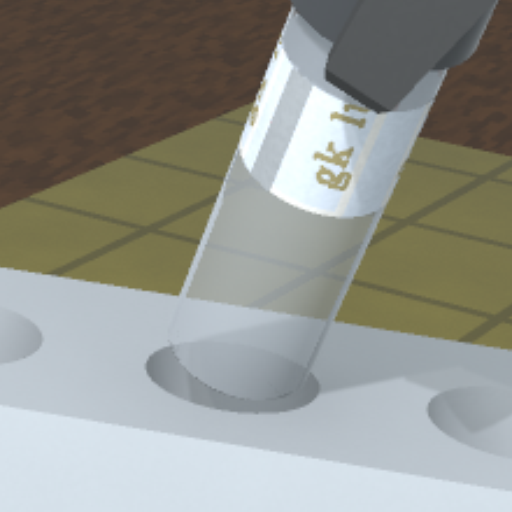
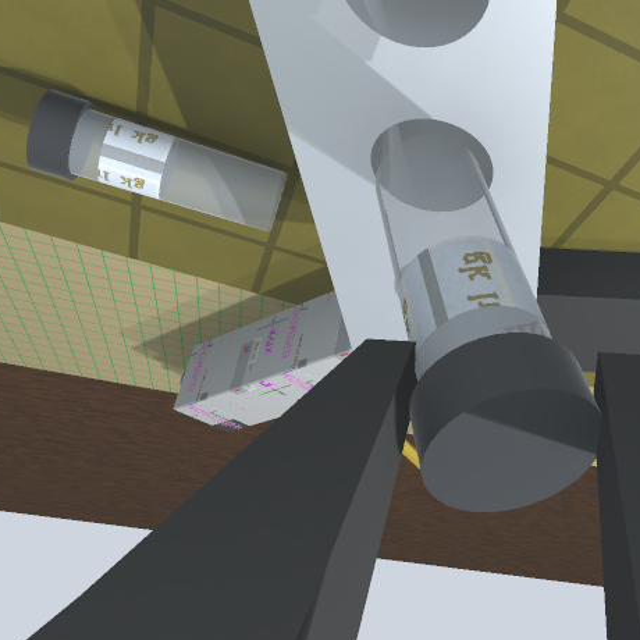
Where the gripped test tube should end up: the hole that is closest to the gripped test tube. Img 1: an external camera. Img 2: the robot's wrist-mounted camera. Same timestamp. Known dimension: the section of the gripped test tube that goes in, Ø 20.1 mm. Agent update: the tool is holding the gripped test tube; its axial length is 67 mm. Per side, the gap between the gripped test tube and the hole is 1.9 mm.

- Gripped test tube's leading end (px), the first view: (237, 352)
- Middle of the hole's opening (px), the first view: (232, 376)
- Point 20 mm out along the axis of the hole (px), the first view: (253, 238)
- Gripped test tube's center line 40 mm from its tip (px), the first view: (334, 122)
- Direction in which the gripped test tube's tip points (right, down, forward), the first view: [-0.25, 0.70, 0.66]
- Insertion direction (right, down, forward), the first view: [-0.11, 0.91, 0.40]
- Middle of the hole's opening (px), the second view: (432, 168)
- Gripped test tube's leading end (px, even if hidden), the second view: (427, 180)
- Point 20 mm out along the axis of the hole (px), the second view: (418, 245)
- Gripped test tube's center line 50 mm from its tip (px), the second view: (485, 360)
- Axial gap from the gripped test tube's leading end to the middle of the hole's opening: 3 mm
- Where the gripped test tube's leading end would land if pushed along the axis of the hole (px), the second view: (430, 167)
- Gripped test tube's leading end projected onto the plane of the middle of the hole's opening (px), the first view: (233, 375)

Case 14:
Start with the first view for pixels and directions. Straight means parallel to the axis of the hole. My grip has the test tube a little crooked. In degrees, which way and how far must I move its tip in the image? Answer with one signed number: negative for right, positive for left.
-10.9°

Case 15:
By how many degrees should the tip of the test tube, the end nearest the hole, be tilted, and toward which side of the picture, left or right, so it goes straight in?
10.9° to the right

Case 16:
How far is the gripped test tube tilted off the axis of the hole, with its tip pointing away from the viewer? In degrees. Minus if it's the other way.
18.2

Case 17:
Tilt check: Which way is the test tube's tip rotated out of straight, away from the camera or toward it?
The tip is rotated 18.2° away from the camera.
